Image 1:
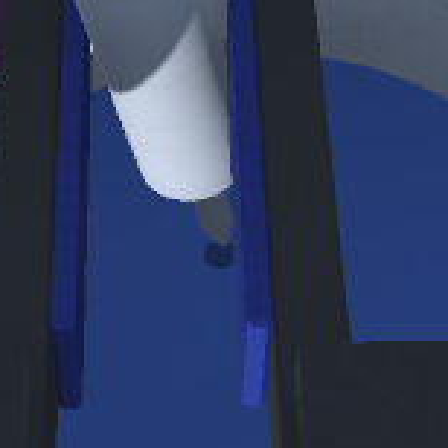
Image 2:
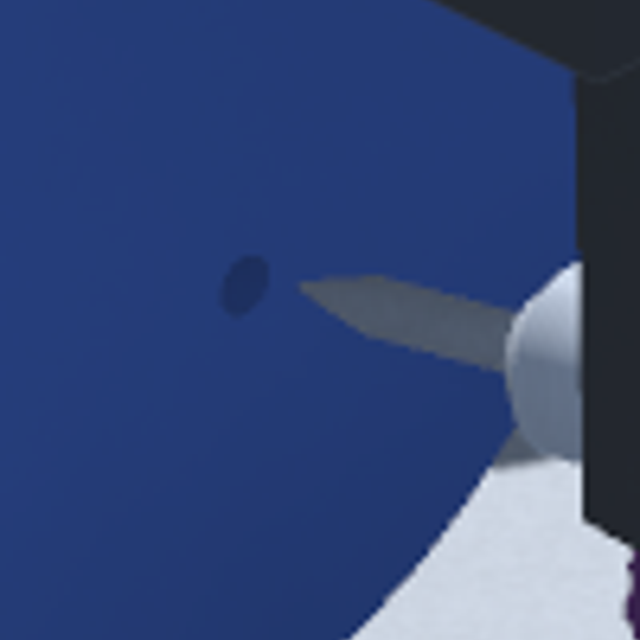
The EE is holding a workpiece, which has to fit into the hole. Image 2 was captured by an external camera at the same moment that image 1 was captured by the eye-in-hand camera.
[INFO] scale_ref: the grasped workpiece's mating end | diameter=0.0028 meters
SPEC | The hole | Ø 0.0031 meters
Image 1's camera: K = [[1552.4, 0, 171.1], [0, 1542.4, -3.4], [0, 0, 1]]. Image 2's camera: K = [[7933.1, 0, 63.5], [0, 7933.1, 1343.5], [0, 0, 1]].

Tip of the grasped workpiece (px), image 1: (223, 244)
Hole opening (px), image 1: (220, 254)
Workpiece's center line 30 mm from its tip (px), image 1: (161, 54)
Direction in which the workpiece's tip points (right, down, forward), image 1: [0.18, 0.60, 0.78]
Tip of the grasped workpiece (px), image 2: (301, 286)
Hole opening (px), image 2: (245, 285)
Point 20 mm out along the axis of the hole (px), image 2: (529, 441)
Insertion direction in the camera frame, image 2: [-0.64, -0.44, 0.62]
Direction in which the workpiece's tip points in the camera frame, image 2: [-0.76, -0.29, 0.58]
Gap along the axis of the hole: 4 mm
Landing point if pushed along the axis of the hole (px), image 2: (241, 253)
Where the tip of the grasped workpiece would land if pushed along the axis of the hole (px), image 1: (222, 270)

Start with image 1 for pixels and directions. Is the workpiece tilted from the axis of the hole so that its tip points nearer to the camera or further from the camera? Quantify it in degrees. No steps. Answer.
Further, 6 degrees

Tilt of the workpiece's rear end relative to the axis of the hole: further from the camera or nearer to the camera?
Nearer

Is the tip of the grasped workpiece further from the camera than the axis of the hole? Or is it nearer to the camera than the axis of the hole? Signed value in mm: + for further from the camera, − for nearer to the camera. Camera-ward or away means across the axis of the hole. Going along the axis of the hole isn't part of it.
-2

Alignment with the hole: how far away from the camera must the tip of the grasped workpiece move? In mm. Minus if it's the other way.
2

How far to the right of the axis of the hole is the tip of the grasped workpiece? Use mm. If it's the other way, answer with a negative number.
0

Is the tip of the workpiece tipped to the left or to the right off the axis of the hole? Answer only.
Right

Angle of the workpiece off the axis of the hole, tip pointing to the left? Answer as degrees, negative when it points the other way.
-10
